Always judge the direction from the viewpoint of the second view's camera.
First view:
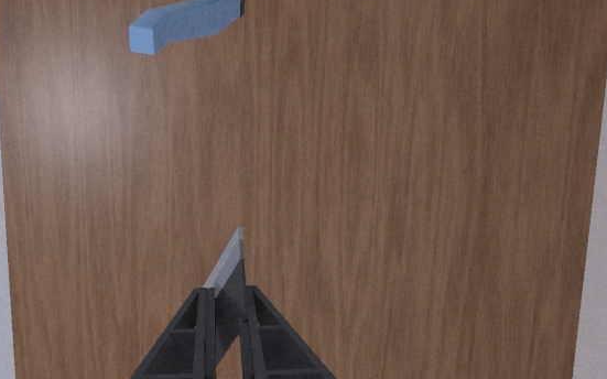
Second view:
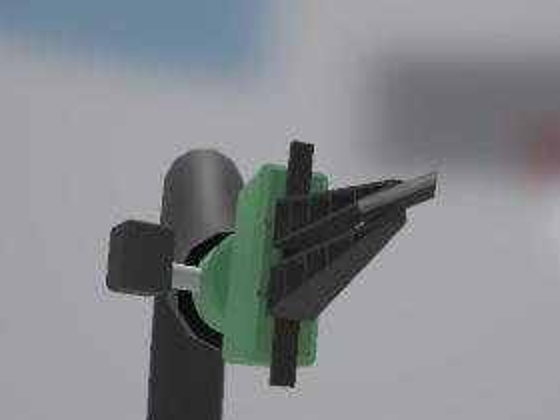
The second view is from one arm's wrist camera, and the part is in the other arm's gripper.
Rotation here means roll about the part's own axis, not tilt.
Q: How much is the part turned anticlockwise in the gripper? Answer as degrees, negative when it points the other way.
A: 25
